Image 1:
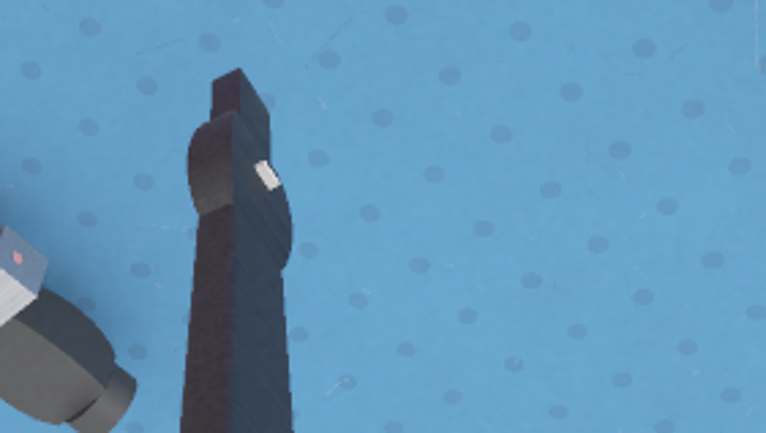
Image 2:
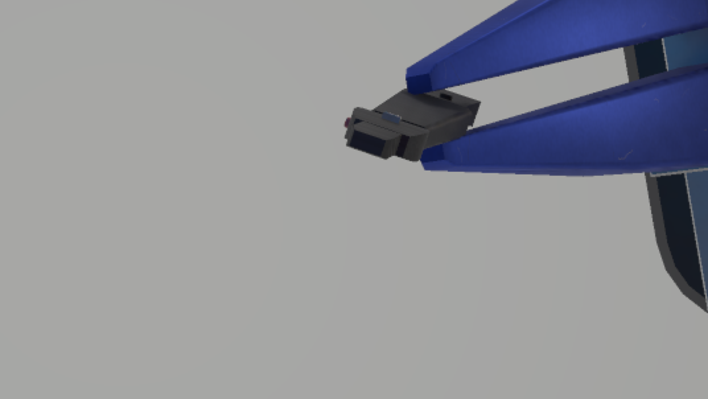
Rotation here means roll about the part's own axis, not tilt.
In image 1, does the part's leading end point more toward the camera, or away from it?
away
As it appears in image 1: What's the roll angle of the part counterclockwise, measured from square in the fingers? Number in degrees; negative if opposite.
+29
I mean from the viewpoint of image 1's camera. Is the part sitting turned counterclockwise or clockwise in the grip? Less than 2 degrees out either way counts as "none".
counterclockwise
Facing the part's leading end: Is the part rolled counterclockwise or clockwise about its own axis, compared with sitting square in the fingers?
clockwise
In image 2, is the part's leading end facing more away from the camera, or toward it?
toward
